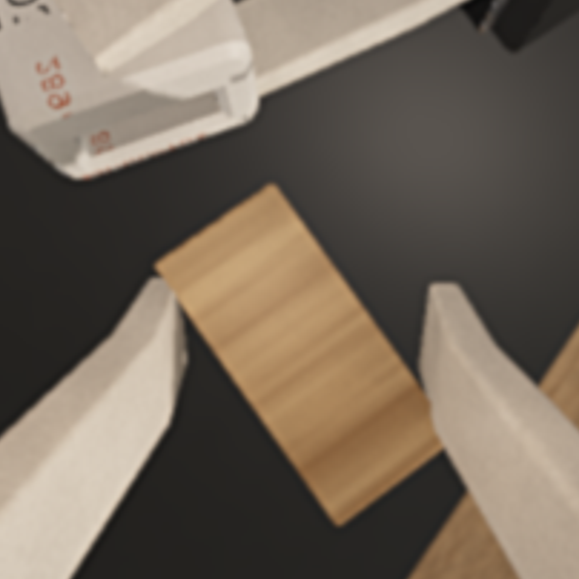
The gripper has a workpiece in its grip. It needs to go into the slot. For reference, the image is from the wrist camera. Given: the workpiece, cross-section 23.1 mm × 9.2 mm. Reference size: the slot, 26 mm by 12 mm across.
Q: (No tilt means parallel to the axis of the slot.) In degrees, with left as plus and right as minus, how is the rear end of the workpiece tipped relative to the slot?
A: -15°
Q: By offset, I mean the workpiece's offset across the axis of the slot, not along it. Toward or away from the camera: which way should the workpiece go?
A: Away from the camera
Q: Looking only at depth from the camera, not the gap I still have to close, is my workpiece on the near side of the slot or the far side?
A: It's on the near side.
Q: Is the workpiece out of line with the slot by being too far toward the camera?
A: Yes
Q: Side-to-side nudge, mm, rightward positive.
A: -5 mm
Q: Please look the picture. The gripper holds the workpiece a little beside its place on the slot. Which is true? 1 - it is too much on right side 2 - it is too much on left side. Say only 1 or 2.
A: 1
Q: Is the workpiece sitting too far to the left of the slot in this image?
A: No
